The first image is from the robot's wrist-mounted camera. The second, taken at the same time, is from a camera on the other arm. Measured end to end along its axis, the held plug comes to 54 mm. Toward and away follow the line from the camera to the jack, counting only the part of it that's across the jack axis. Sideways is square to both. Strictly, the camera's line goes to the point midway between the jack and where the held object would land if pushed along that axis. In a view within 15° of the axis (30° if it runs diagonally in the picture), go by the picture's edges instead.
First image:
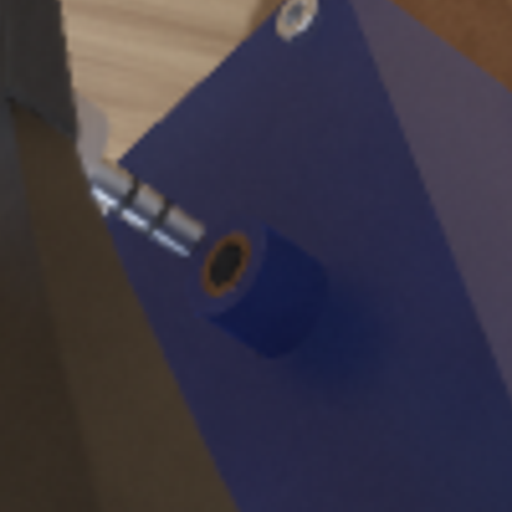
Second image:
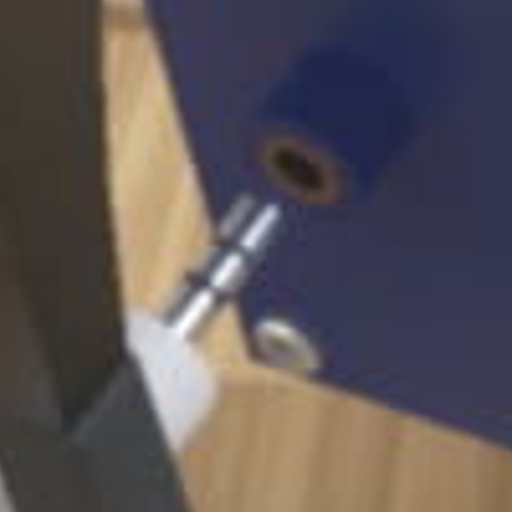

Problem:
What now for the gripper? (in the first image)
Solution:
It's lined up and straight, so push it straight in.
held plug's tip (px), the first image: (192, 240)
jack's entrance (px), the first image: (225, 264)
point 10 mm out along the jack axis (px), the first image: (140, 206)
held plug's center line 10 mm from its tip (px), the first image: (105, 182)
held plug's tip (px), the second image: (266, 210)
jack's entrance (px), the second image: (299, 170)
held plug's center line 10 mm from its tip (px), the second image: (185, 315)
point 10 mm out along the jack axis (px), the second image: (221, 273)
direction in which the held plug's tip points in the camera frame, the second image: [0.43, -0.67, 0.60]
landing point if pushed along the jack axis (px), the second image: (298, 169)
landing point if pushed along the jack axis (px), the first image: (226, 264)
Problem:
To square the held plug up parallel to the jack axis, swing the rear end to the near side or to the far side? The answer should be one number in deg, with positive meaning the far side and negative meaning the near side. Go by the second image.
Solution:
0
